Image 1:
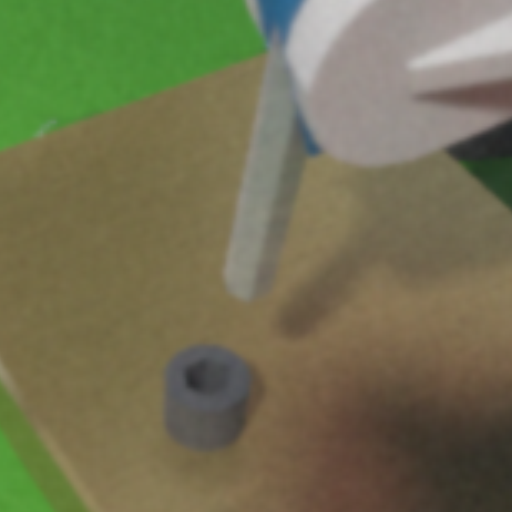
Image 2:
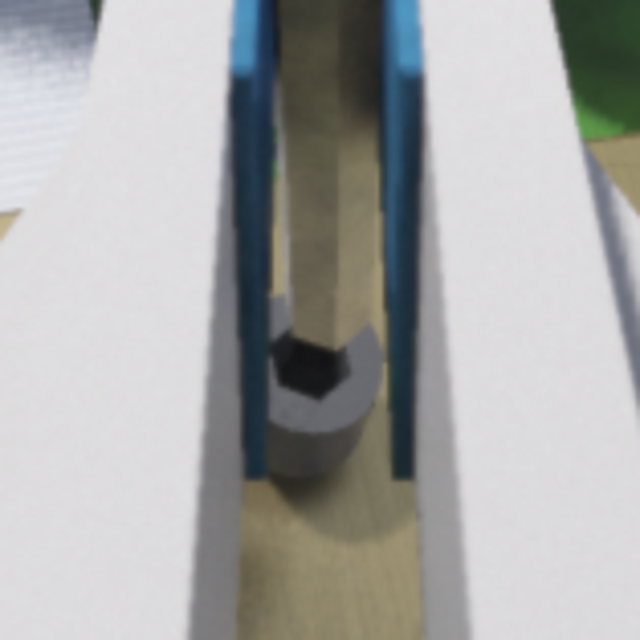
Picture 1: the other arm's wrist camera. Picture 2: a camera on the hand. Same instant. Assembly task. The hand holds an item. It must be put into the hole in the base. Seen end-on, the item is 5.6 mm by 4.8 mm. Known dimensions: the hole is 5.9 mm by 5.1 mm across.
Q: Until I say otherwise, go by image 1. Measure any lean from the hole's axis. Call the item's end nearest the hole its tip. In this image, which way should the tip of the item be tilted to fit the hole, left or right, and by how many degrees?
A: Right, 4 degrees
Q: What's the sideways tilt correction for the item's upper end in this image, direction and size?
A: Left, 4°
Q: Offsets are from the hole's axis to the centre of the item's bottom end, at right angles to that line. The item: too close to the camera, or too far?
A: Too far
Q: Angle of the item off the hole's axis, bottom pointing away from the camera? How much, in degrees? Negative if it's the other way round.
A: 7
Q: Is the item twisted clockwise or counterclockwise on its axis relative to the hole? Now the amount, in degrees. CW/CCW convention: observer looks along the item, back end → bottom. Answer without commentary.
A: 1 degree clockwise
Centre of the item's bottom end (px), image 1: [247, 283]
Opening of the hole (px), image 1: [207, 376]
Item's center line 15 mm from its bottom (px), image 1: [270, 184]
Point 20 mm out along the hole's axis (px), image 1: [216, 248]
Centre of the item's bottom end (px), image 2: [327, 308]
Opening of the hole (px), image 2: [310, 359]
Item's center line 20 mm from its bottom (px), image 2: [326, 144]
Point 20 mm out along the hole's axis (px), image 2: [353, 216]
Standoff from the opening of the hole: 14.9 mm
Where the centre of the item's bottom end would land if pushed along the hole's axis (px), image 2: [297, 408]
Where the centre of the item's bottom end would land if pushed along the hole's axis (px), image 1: [237, 375]
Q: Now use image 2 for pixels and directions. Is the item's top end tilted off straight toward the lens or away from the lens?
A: Toward the lens, 3 degrees.
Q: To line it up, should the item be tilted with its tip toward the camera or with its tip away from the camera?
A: Tilt it 3° with its tip toward the camera.
